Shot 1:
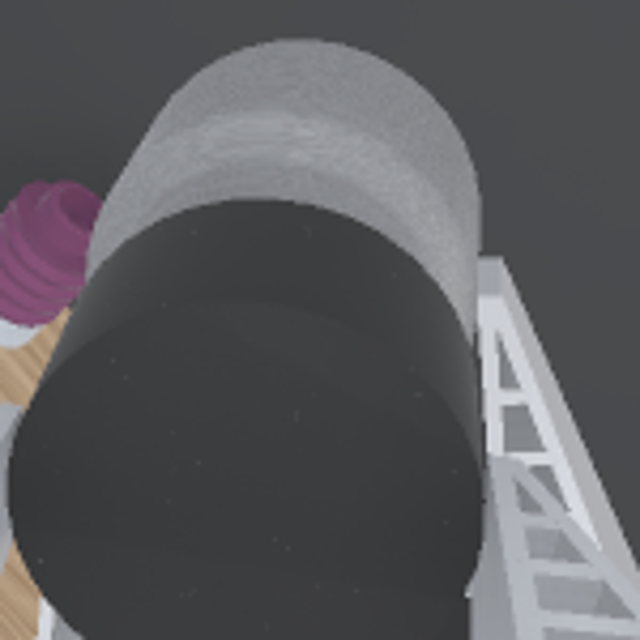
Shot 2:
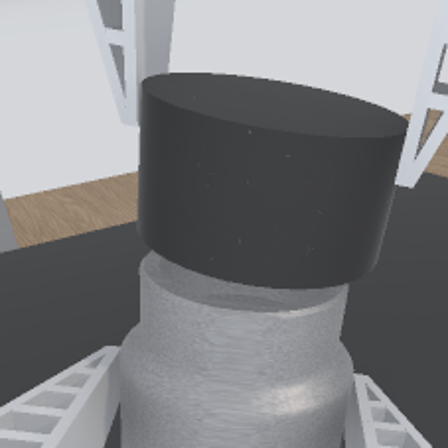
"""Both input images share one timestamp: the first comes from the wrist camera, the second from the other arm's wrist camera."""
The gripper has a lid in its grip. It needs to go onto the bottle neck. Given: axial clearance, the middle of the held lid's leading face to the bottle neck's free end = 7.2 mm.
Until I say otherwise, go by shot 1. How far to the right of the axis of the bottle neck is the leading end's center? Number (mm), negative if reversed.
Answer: 1.8

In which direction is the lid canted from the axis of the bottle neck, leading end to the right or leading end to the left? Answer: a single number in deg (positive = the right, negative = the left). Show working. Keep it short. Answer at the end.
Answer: Leading end at (266, 396)
20 mm back along its center line: (251, 478)
If it were straight, that would be at (243, 477)
The difference has a component of 7.8 px to the right
At about 8.43 px/mm, that's 7.8 / 8.43 = 0.9 mm
Its tail end leans asin(0.9 / 20) = 3° that way, so its leading end points to the left
Answer: -3

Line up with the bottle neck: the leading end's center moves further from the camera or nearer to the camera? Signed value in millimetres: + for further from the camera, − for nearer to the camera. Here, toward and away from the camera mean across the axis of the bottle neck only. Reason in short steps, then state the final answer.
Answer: Shot 1: leading end at (266, 396), bottle neck at (257, 378)
Shot 2: leading end at (258, 237), bottle neck at (245, 268)
Let g be the gap along the axis, d the offset away from shot 1's camera, and s the offset to the right in shot 1
s ≈ 1.8 mm
In shot 1 it looks 1.9 mm out along the axis: 0.49 g + 0.87 d - 0.01 s = 1.9
In shot 2 it looks 7.0 mm out along the axis: 0.93 g - 0.33 d - 0.16 s = 7.0
Solving: g = 7.2 mm, d = -1.8 mm
Answer: 1.8
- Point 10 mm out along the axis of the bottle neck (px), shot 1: (246, 414)
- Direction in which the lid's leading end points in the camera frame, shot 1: [0.07, -0.55, 0.83]
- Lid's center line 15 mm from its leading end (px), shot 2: (268, 170)
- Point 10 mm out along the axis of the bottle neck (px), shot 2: (249, 226)
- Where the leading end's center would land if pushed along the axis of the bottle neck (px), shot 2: (256, 267)
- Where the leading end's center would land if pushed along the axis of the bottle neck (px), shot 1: (273, 371)
